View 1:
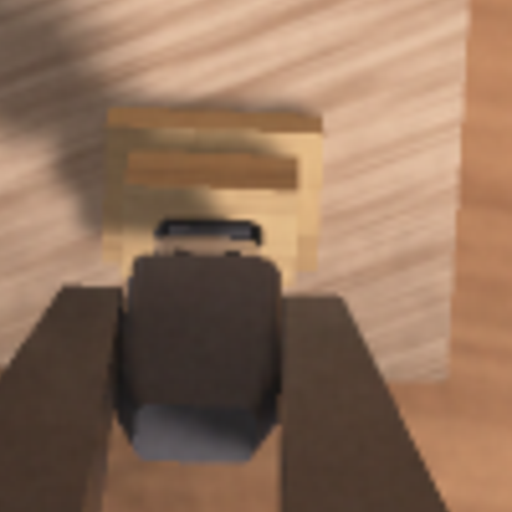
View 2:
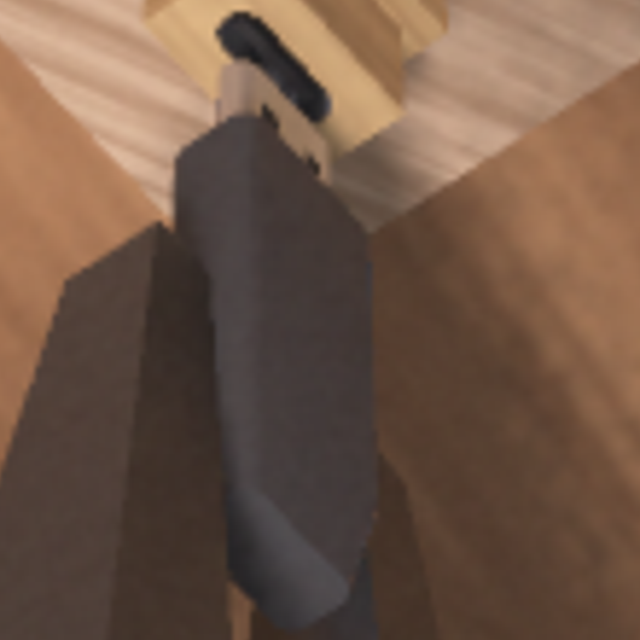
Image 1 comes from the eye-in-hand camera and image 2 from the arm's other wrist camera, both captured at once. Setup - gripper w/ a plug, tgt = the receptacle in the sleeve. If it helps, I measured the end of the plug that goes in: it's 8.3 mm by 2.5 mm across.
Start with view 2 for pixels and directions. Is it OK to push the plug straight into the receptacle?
Yes. It's lined up and straight, so push it straight in.
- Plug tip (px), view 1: [207, 252]
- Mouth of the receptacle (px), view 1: [209, 235]
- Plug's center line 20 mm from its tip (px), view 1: [200, 359]
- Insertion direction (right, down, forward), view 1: [0.00, -0.23, 0.97]
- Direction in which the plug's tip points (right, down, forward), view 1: [0.00, -0.23, 0.97]
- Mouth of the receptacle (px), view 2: [274, 69]
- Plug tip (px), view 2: [273, 112]
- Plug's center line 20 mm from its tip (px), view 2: [270, 372]
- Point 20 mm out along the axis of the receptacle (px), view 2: [272, 317]
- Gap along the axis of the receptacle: 4 mm
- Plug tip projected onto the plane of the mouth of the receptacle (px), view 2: [273, 70]
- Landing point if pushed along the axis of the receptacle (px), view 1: [209, 234]

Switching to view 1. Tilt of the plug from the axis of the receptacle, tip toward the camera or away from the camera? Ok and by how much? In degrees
0 deg

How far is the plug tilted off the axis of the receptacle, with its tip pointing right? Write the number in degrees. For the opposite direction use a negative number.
0
